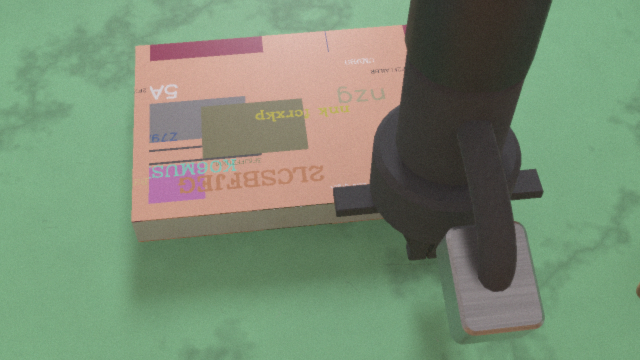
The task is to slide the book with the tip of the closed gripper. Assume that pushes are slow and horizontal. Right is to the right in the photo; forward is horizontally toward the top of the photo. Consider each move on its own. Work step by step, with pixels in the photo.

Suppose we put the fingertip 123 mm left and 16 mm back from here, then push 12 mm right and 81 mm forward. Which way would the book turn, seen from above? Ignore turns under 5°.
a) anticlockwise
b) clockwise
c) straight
Center of mass: (300, 123)
Path: (191, 277) to (225, 153)
Looking along the push, its line passes 39 mm left of the center of mass.
Pushing on the left turns it clockwise.
Answer: b

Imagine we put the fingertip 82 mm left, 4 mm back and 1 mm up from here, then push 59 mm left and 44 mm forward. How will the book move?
Center of mass: (300, 123)
Path: (272, 257) to (170, 190)
Looking along the push, its line passes 85 mm left of the center of mass.
Pushing on the left turns it clockwise.
Answer: It slides, and turns clockwise by about 15° (seen from above).

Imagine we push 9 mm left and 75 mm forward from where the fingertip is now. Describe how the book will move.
Center of mass: (300, 123)
Path: (424, 251) to (400, 141)
Looking along the push, its line passes 57 mm right of the center of mass.
Pushing on the right turns it counterclockwise.
Answer: It slides, and turns counterclockwise by about 20° (seen from above).
